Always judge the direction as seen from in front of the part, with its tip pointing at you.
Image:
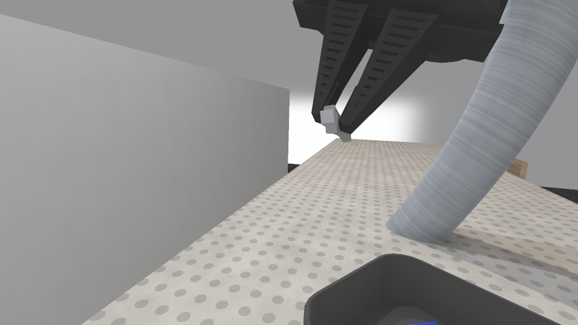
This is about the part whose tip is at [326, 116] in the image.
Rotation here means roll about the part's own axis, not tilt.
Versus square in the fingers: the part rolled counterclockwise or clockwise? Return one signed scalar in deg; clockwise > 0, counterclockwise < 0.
-27

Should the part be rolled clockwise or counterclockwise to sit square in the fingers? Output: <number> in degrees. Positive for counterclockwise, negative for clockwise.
-27
